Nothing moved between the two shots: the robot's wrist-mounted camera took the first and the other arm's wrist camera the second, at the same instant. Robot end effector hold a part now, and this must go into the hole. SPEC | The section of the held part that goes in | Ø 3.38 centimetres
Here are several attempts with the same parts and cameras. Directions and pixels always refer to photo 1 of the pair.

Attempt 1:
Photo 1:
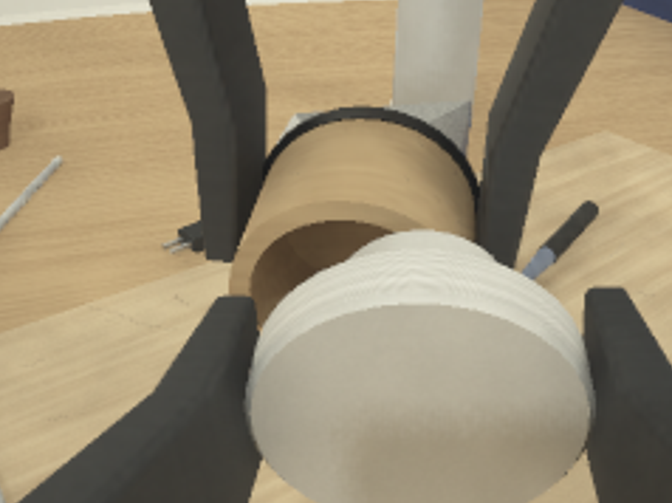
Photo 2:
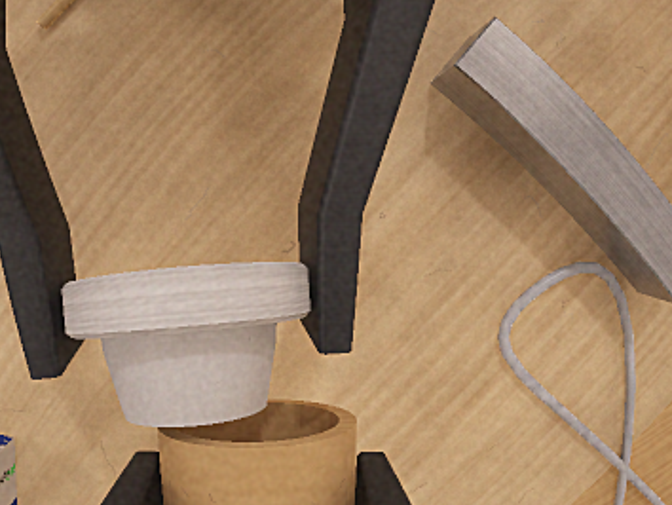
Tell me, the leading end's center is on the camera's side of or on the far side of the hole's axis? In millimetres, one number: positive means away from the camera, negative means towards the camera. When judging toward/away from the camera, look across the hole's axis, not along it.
-5.5
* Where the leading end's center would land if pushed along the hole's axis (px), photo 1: [423, 289]
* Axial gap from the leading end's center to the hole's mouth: 3.5 mm

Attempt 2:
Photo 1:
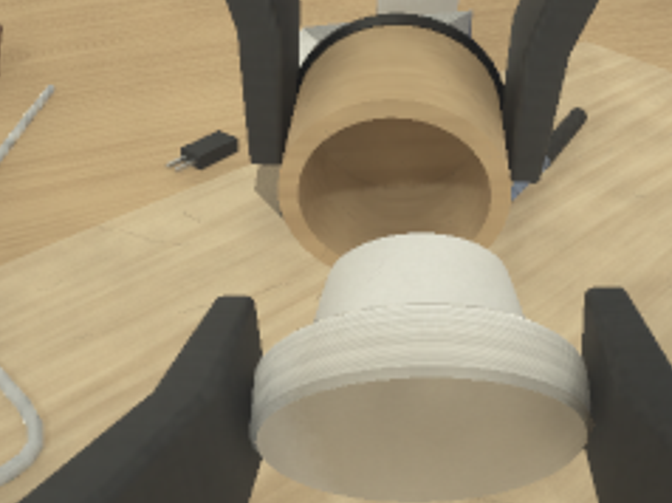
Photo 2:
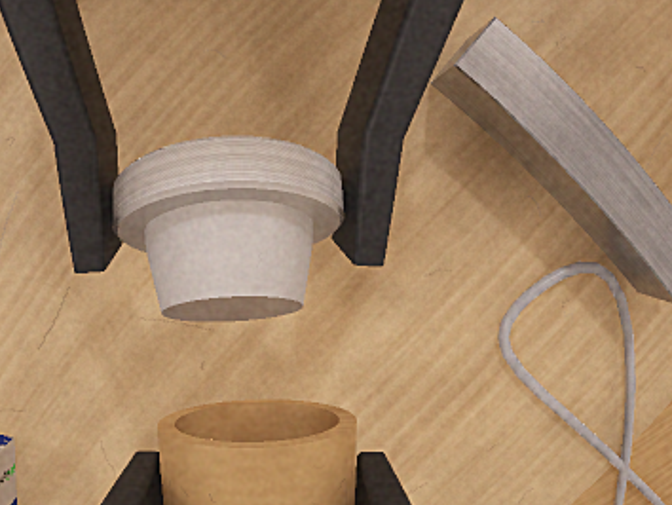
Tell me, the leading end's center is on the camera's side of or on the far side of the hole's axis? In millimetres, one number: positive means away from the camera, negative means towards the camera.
-0.5
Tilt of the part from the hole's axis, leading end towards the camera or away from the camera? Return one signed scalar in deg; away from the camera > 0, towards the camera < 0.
-12
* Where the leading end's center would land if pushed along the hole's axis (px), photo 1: [418, 197]
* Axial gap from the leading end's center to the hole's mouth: 22.5 mm
